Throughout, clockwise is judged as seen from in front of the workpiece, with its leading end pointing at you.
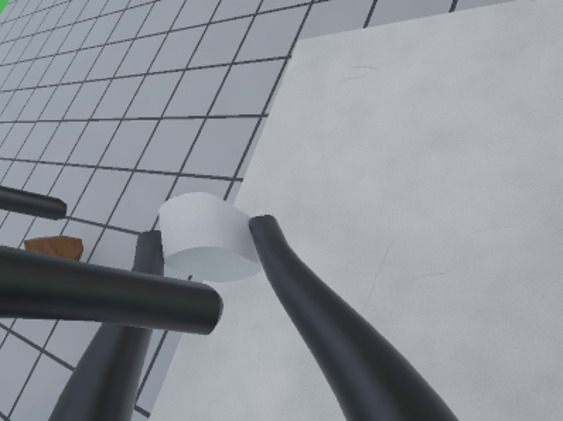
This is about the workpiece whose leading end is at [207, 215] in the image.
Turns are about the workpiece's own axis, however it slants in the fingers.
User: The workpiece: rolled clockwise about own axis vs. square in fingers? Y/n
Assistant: Yes
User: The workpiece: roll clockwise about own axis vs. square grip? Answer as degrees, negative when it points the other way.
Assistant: +29
